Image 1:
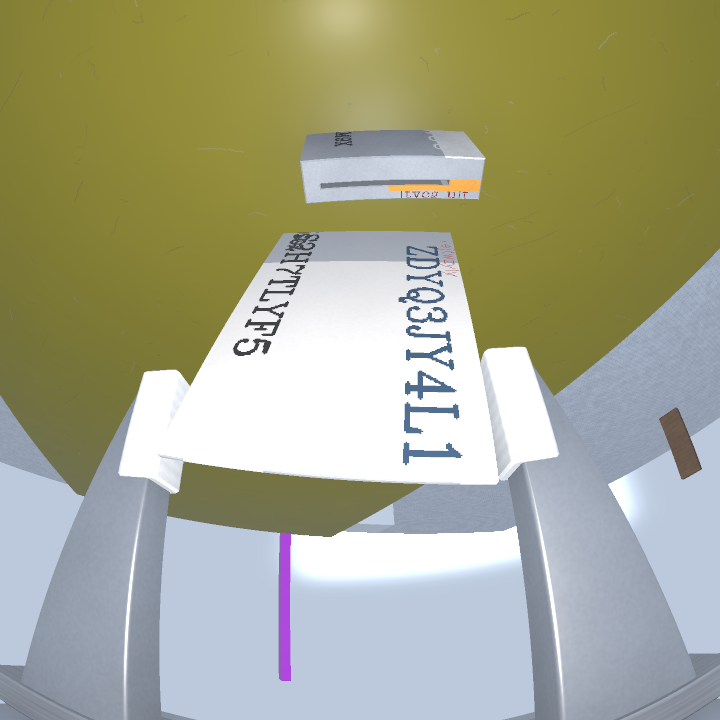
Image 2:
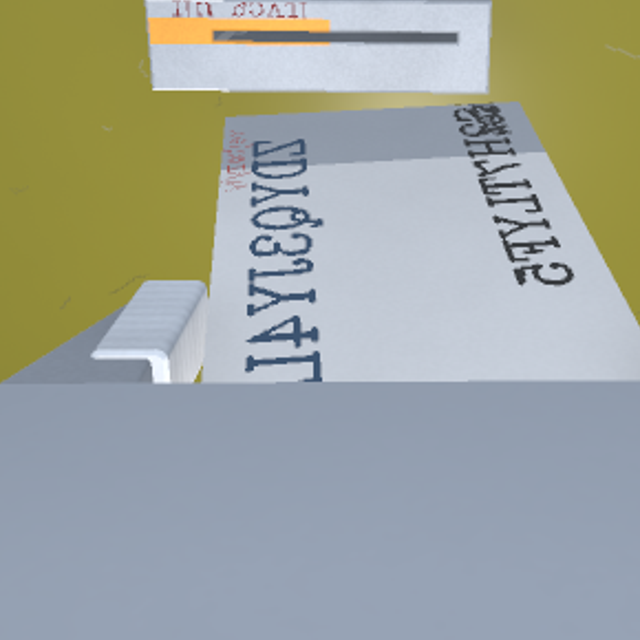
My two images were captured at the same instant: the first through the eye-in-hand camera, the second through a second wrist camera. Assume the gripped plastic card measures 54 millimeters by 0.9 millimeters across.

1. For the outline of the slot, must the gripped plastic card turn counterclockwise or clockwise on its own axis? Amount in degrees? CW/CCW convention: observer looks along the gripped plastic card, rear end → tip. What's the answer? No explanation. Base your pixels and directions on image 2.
clockwise, 1°

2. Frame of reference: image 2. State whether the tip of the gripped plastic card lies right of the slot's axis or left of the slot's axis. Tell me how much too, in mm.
right, 11.0 mm

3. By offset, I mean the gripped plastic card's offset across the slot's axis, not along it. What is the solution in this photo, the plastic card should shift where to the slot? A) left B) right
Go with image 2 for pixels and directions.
A

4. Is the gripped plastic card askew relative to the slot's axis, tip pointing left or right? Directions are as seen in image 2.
left

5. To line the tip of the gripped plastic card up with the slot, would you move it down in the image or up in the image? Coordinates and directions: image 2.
up

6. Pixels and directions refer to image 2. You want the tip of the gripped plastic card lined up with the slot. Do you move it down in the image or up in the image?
up

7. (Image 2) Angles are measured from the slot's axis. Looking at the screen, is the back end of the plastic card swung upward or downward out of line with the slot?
downward

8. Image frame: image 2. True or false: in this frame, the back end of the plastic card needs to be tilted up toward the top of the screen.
True
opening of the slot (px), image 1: [385, 183]
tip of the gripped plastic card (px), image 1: [365, 232]
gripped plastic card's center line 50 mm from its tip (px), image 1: [343, 325]
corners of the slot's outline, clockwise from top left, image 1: [320, 184], [449, 180], [449, 185], [321, 189]
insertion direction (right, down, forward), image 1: [-0.04, -0.79, 0.61]
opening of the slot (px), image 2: [335, 37]
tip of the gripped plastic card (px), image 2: [374, 110]
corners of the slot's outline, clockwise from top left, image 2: [212, 30], [457, 33], [457, 43], [213, 41]
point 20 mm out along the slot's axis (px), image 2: [327, 52]
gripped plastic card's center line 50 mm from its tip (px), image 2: [406, 254]
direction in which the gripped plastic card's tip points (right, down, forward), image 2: [-0.12, -0.52, 0.85]
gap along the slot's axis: 47.2 mm
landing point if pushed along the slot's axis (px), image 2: [383, 62]
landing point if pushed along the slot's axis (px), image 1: [359, 172]

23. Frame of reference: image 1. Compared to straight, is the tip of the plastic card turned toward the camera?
No

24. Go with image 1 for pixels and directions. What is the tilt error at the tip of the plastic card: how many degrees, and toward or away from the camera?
11° away from the camera

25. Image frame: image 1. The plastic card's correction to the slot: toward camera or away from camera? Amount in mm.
Away from camera, 7.0 mm.

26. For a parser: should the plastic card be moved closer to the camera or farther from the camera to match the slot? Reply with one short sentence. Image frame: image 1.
It should be moved farther from the camera.

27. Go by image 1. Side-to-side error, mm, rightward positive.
-10.2 mm

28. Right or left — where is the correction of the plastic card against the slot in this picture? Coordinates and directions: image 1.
Right
